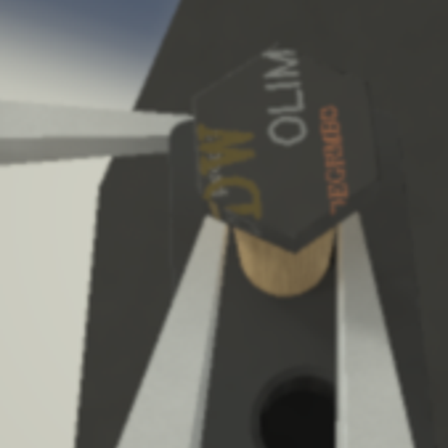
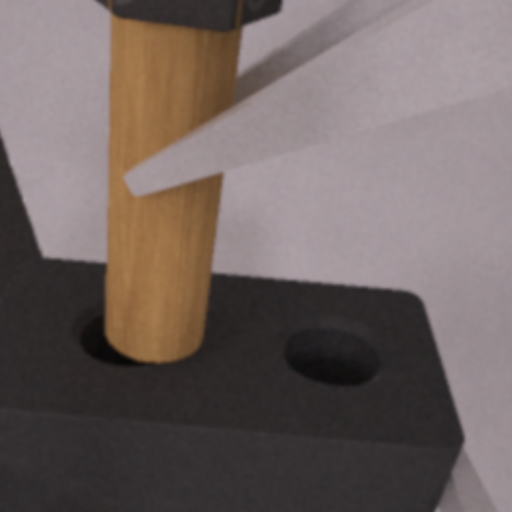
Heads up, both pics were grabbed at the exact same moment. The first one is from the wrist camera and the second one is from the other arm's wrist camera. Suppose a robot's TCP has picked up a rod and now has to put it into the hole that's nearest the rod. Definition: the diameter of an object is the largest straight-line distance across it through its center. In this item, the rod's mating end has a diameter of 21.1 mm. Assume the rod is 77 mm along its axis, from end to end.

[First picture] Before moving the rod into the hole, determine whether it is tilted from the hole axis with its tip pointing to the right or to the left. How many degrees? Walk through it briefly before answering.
Tip at [285, 253]
50 mm back along its center line: [285, 190]
If it were straight, that would be at [291, 178]
The difference has a component of 4.6 px to the left
At about 5.42 px/mm, that's 4.6 / 5.42 = 0.8 mm
Its rear end leans asin(0.8 / 50) = 1° that way, so its tip points to the right
So: right, 1 deg
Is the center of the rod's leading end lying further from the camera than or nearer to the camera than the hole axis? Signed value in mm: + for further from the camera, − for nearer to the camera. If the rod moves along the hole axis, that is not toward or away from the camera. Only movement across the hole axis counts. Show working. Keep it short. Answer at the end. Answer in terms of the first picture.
The first picture: tip at [285, 253], hole at [294, 230]
The second picture: tip at [154, 337], hole at [129, 330]
Let g be the gap along the axis, d the offset away from the first picture's camera, and s the offset to the right in the first picture
s ≈ -1.6 mm
In the first picture it looks -5.6 mm out along the axis: 0.3 g + 0.95 d + 0.01 s = -5.6
In the second picture it looks -1.5 mm out along the axis: 0.82 g + 0.17 d + 0.55 s = -1.5
Solving: g = 0.5 mm, d = -6.0 mm
So: -6.0
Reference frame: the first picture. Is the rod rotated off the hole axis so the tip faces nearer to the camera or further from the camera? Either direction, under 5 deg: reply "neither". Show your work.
If it were straight, the rod would be seen about 16° from end-on
It's seen about 13° from end-on
Its rear end leans 16 - 13 = 3° nearer to the camera, so its tip points further from the camera
So: neither
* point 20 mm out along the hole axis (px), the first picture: [296, 203]
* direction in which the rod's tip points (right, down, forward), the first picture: [-0.02, 0.28, 0.96]
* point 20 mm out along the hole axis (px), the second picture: [129, 249]
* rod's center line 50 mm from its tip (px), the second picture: [171, 104]
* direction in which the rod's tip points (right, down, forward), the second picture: [-0.11, 0.73, 0.67]
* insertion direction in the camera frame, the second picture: [-0.07, 0.76, 0.65]
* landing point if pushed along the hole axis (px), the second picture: [154, 339]
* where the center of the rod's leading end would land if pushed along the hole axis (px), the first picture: [284, 254]
